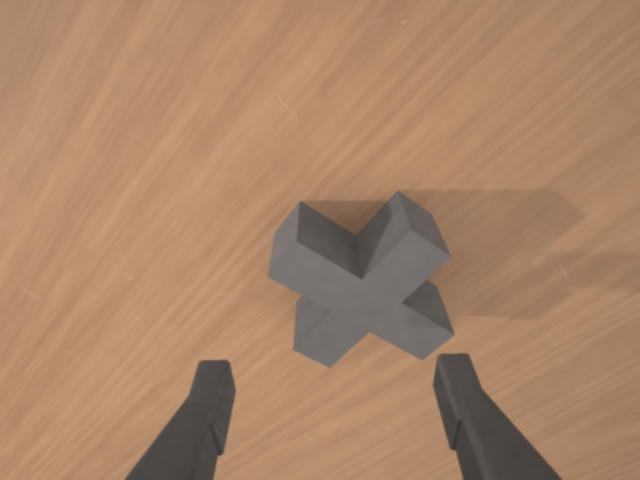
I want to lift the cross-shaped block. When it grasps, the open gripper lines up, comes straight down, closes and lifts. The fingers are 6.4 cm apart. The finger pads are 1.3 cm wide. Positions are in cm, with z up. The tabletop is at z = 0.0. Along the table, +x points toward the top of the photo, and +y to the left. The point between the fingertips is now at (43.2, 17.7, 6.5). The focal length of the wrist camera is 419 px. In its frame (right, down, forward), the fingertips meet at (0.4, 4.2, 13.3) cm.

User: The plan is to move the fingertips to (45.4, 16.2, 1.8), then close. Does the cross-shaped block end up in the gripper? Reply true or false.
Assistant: false

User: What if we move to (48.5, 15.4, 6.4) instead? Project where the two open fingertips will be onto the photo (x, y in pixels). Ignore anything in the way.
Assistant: (303, 236) and (557, 227)

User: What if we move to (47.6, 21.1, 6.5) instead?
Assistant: (88, 266) and (330, 258)
